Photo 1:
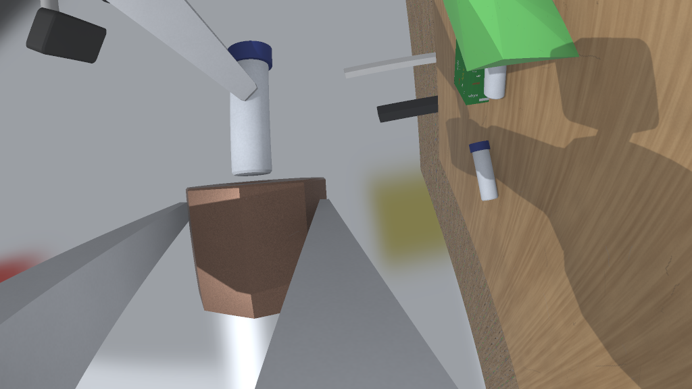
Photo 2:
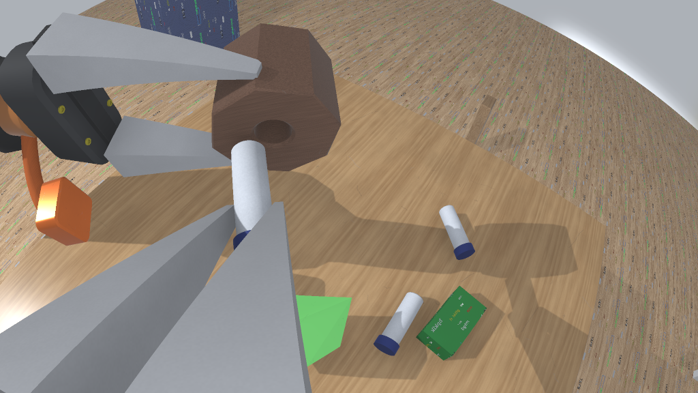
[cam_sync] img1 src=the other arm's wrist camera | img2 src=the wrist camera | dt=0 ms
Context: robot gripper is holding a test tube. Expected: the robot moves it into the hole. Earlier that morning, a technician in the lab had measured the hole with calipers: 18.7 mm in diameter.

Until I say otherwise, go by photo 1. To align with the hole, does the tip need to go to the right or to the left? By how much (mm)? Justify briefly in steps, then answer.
Tip at x=252, y=174, hole at x=249, y=182
Gap along the axis ≈ 3.7 mm
Pushed straight in, it lands at x=252, y=182
Its miss has a component of 3.5 px to the right
Scale that way ≈ 2.24 px/mm
Offset = 3.5 / 2.24 = 1.6 mm
Answer: 1.6 mm left

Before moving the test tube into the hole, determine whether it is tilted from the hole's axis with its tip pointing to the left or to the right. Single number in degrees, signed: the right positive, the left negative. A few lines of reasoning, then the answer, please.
Tip at x=252, y=174
50 mm back along its center line: x=249, y=63
If it were straight, that would be at x=247, y=59
The difference has a component of 1.6 px to the right
At about 2.26 px/mm, that's 1.6 / 2.26 = 0.7 mm
Its rear end leans asin(0.7 / 50) = 1° that way, so its tip points to the left
Answer: -1

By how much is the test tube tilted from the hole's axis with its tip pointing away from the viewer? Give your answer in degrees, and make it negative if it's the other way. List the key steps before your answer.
Tip at x=252, y=174
50 mm back along its center line: x=249, y=63
If it were straight, that would be at x=247, y=59
The difference has a component of 3.4 px away from the viewer
At about 0.72 px/mm, that's 3.4 / 0.72 = 4.7 mm
Its rear end leans asin(4.7 / 50) = 5° that way, so its tip points toward the viewer
Answer: -5

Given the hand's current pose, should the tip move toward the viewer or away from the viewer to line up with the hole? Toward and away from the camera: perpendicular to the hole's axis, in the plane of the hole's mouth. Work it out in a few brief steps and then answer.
Photo 1: tip at x=252, y=174, hole at x=249, y=182
Photo 2: tip at x=248, y=150, hole at x=273, y=134
Let g be the gap along the axis, d the offset away from photo 1's camera, and s the offset to the right in photo 1
s ≈ 1.6 mm
In photo 1 it looks 3.4 mm out along the axis: 1.0 g + 0.02 d = 3.4
In photo 2 it looks -12.6 mm across the axis (right is positive): 0.91 d + 0.41 s = -12.6
Solving: g = 3.7 mm, d = -14.6 mm
Answer: away
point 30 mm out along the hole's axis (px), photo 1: x=245, y=118
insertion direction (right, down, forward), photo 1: [0.06, 0.99, 0.09]
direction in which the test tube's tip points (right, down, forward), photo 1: [0.07, 1.00, 0.00]
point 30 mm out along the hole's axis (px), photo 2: x=273, y=187
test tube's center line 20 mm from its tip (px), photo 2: x=250, y=183
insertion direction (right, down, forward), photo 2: [-0.13, -0.88, 0.45]
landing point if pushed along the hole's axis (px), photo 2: x=248, y=144

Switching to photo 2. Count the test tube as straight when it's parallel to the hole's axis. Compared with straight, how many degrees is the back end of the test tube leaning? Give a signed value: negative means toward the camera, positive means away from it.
-2°

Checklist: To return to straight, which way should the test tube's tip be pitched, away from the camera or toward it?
The tip should be pitched 2° toward the camera.

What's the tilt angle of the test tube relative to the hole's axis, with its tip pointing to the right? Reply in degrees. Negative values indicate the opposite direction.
-5

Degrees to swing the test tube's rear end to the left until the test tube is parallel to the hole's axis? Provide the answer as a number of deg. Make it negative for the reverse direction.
5
